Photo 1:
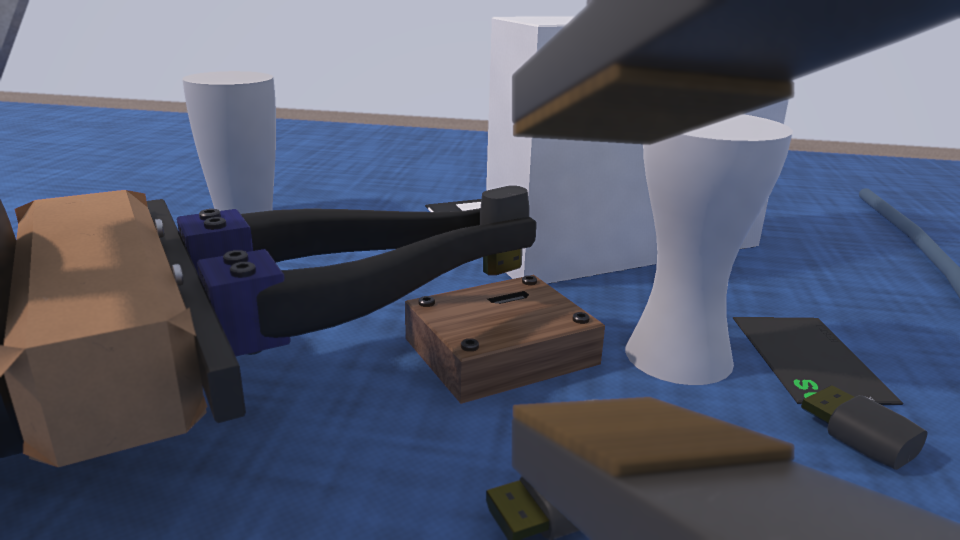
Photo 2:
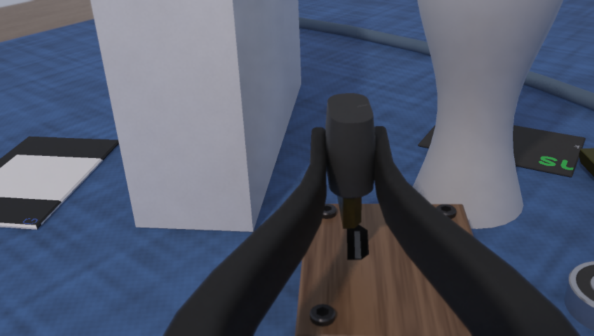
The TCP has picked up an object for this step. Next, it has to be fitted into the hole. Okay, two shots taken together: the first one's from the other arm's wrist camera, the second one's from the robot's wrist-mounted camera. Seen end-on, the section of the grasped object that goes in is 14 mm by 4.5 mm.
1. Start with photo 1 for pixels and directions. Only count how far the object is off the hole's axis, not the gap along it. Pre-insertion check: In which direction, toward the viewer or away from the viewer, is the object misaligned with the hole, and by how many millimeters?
Away from the viewer, 1.2 mm
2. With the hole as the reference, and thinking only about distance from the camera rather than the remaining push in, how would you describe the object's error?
Further from the camera than the target
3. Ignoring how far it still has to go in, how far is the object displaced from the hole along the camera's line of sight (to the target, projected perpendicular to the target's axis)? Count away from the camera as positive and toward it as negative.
+1.2 mm
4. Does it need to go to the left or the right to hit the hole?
right
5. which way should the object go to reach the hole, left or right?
right
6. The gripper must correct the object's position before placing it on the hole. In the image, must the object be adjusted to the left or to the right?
To the right
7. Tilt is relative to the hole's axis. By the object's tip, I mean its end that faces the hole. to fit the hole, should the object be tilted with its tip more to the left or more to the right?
left
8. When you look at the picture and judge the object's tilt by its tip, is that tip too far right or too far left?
The tip is too far right.
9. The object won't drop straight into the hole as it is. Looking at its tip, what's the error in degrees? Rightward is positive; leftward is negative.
+1.9°
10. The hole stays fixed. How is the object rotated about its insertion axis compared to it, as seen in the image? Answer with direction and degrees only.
counterclockwise 6.0 degrees
